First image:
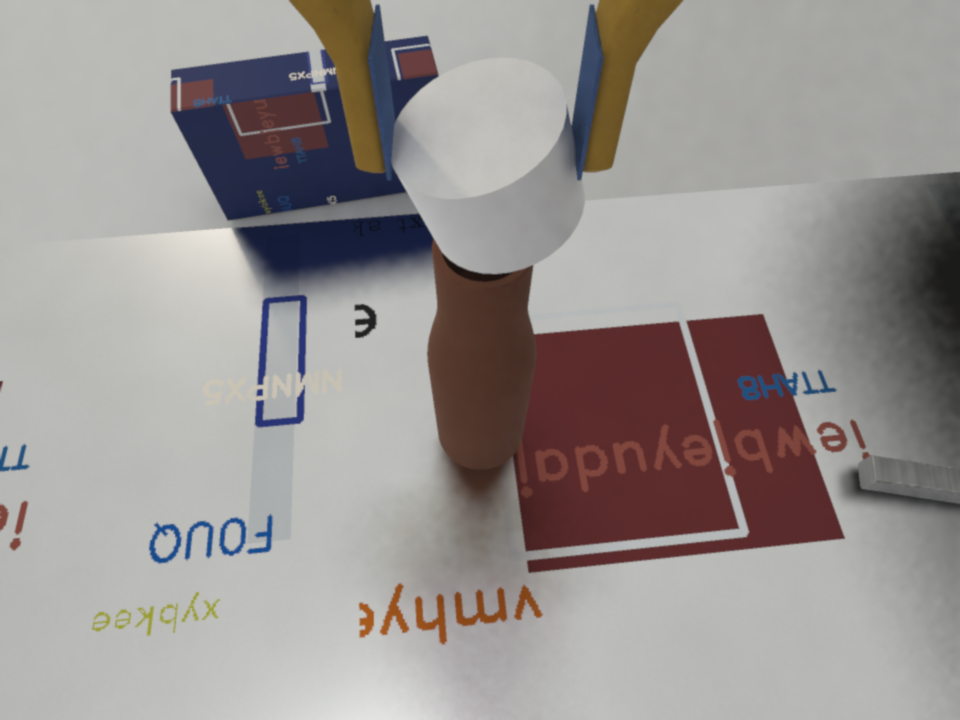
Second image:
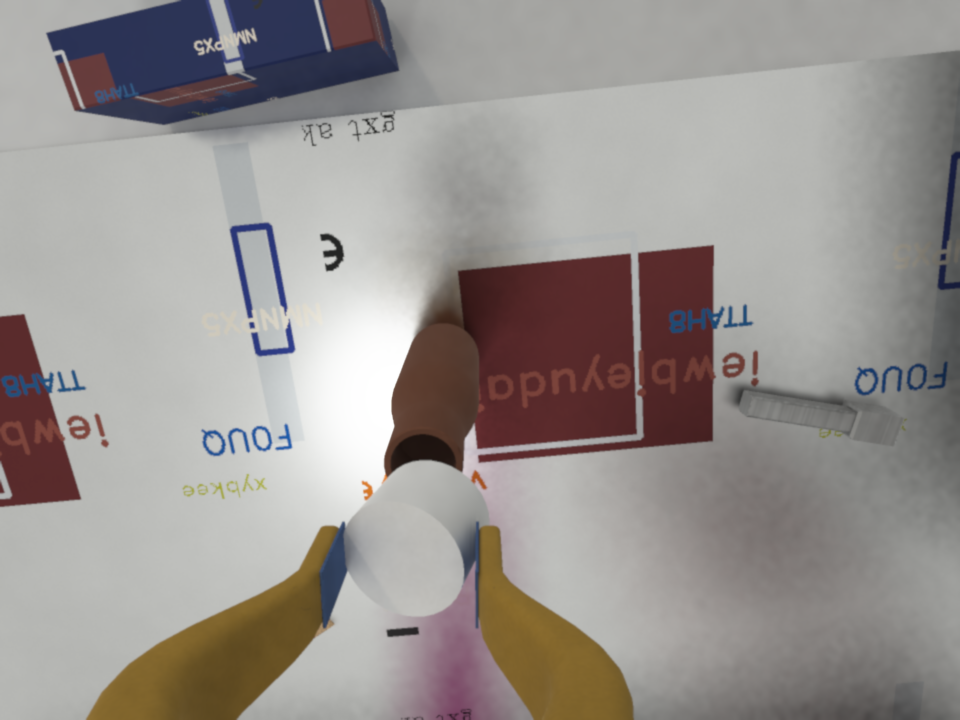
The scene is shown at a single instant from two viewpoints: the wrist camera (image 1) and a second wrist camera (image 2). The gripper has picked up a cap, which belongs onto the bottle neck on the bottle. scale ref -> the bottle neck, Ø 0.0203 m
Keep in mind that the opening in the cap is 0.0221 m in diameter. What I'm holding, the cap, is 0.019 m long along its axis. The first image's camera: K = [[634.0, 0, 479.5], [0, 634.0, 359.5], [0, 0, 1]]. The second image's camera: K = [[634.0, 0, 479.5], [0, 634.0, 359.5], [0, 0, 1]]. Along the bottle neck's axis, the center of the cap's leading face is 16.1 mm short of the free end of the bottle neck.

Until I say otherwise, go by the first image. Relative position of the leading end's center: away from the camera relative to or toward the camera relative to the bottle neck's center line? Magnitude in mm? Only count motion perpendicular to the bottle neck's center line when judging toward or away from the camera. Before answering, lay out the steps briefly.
The first image: leading end at (506, 208), bottle neck at (483, 246)
The second image: leading end at (434, 512), bottle neck at (423, 464)
Let g be the gap along the axis, d the offset away from the first image's camera, and s the offset to the right in the first image
s ≈ 3.9 mm
In the first image it looks 6.5 mm out along the axis: 0.61 g + 0.79 d - 0.02 s = 6.5
In the second image it looks 10.3 mm out along the axis: 0.44 g - 0.89 d - 0.13 s = 10.3
Solving: g = 16.2 mm, d = -4.2 mm
So: Toward, 4.2 mm

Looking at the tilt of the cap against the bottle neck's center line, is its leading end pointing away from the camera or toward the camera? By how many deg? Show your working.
Leading end at (506, 208)
10 mm back along its center line: (491, 167)
If it were straight, that would be at (509, 164)
The difference has a component of 1.5 px toward the camera
At about 4.78 px/mm, that's 1.5 / 4.78 = 0.3 mm
Its back end leans asin(0.3 / 10) = 2° that way, so its leading end points away from the camera
So: Away, 2°

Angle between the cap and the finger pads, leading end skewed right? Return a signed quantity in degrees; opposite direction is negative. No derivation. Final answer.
+16

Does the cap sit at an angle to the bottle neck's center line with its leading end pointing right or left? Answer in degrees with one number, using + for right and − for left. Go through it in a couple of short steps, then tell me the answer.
Leading end at (506, 208)
10 mm back along its center line: (491, 167)
If it were straight, that would be at (509, 164)
The difference has a component of 18.2 px left
At about 6.42 px/mm, that's 18.2 / 6.42 = 2.8 mm
Its back end leans asin(2.8 / 10) = 16° that way, so its leading end points right
So: +16

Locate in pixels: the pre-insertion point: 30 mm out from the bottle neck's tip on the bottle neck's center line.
(485, 125)

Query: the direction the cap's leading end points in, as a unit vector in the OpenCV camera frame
[0.28, 0.43, 0.86]

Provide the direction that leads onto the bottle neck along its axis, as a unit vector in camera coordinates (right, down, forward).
[-0.01, 0.46, 0.89]

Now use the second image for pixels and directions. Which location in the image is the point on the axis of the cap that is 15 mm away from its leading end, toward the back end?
(409, 549)

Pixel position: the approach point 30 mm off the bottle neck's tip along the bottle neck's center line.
(411, 528)

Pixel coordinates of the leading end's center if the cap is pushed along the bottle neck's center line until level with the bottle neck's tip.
(438, 480)

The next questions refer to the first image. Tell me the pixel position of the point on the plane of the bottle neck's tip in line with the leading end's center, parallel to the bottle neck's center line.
(503, 264)

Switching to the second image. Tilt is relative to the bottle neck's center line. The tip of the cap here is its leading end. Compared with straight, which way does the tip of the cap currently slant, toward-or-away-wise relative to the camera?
Toward the camera

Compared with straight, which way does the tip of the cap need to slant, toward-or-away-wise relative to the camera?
Away from the camera
